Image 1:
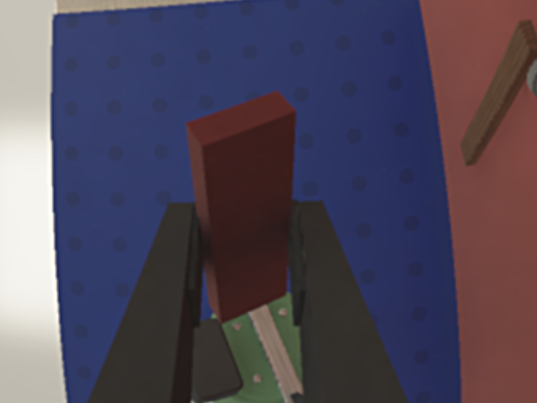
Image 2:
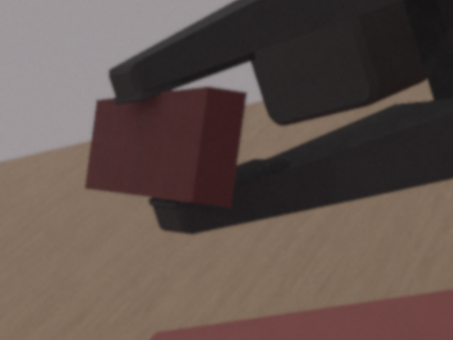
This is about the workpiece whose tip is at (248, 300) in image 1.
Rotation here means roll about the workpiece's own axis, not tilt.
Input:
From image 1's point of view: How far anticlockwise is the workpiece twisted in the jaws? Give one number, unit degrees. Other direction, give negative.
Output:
27
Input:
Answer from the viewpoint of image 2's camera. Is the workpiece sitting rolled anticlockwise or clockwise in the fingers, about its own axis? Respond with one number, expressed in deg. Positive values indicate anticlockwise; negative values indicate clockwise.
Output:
-27
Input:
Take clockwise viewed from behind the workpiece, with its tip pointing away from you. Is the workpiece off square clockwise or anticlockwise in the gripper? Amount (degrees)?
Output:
Anticlockwise, 27 degrees
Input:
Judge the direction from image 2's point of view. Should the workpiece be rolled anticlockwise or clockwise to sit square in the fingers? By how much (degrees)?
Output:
Anticlockwise, 27 degrees
